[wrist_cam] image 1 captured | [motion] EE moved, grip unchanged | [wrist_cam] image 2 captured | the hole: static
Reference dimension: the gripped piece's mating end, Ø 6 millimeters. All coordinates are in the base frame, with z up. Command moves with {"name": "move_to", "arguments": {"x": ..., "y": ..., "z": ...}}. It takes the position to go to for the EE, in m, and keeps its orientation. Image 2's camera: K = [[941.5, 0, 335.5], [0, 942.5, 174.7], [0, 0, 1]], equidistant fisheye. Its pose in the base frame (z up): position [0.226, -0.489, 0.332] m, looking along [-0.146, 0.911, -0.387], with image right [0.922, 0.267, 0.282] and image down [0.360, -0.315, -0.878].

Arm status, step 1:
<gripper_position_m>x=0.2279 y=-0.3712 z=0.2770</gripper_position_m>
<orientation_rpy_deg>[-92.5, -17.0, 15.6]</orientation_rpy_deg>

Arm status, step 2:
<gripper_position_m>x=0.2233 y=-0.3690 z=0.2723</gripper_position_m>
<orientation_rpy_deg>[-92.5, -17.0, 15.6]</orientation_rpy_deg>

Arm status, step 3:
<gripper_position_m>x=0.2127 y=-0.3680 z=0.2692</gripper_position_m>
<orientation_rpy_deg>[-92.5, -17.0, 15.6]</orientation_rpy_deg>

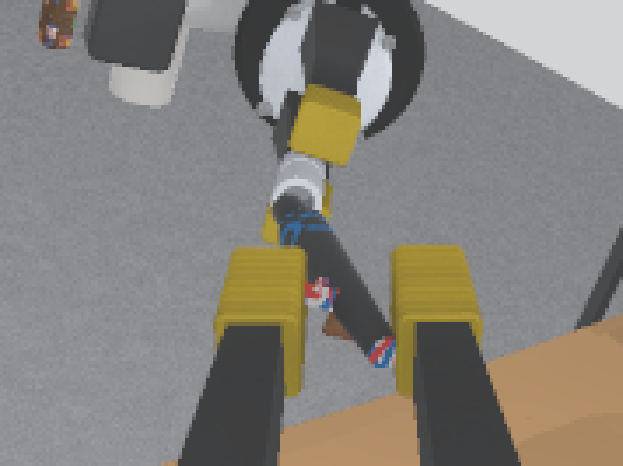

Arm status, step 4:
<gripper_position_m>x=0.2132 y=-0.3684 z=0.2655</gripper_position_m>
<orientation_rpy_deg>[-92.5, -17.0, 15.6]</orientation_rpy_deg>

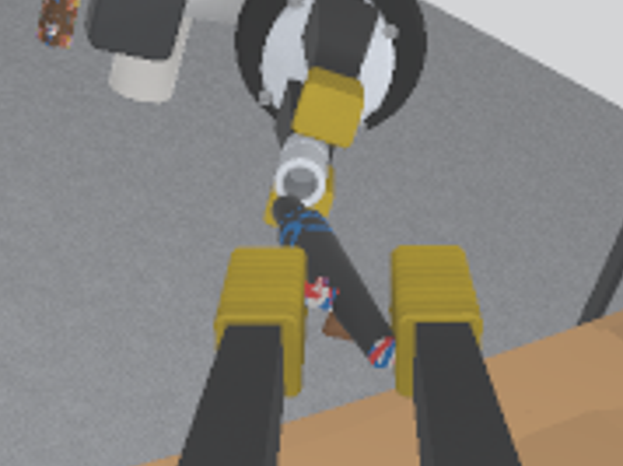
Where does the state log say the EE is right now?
x=0.2132 y=-0.3684 z=0.2655

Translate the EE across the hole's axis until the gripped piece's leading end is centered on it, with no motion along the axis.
{"name": "move_to", "arguments": {"x": 0.2142, "y": -0.3677, "z": 0.2690}}

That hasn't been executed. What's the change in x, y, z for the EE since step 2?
x=-0.0101 y=0.0006 z=-0.0068

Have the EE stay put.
{"name": "move_to", "arguments": {"x": 0.2132, "y": -0.3684, "z": 0.2655}}
